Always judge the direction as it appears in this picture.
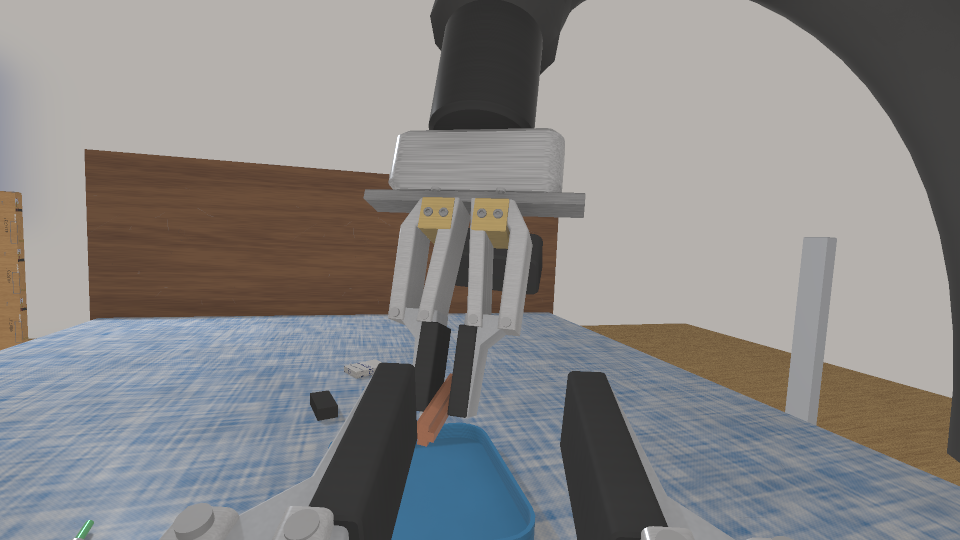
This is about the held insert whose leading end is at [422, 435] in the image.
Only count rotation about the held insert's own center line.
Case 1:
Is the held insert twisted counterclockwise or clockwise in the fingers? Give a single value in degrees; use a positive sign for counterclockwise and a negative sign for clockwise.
-5.7
